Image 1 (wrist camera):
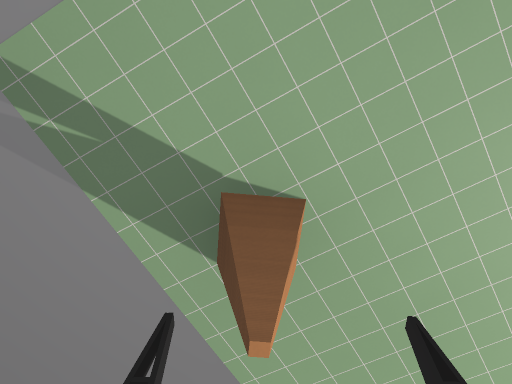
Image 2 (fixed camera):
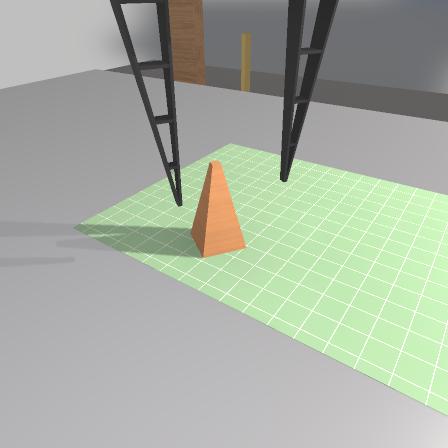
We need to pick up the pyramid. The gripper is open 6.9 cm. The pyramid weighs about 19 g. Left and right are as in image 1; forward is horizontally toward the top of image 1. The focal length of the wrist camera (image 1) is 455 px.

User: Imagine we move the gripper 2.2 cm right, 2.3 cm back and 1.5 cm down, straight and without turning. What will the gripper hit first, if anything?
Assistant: Nothing

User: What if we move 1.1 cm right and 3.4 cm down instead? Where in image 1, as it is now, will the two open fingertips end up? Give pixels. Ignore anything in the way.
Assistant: [220, 254] and [410, 257]
